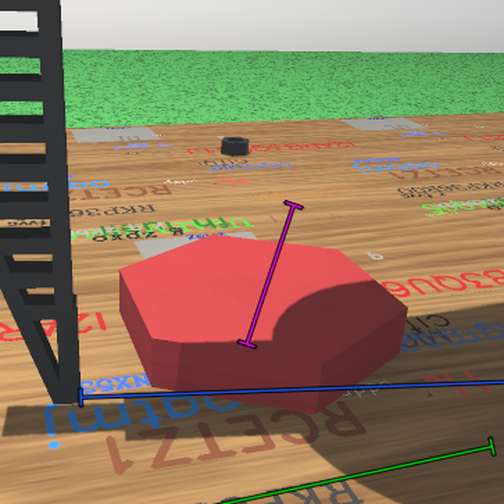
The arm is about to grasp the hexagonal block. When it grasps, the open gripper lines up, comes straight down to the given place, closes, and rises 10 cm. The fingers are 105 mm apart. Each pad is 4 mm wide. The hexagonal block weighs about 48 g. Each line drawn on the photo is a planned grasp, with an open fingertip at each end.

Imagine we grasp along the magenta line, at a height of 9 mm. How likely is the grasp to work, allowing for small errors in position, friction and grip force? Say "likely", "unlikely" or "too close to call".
unlikely
